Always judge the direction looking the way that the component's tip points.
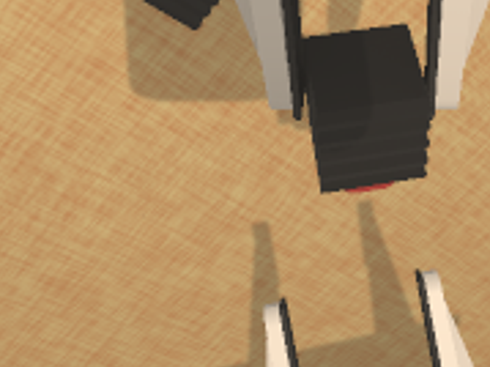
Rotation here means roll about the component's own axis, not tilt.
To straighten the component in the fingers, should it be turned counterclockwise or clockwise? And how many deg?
Clockwise, 10.9 degrees
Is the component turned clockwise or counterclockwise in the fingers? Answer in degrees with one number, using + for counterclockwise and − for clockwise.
10.9
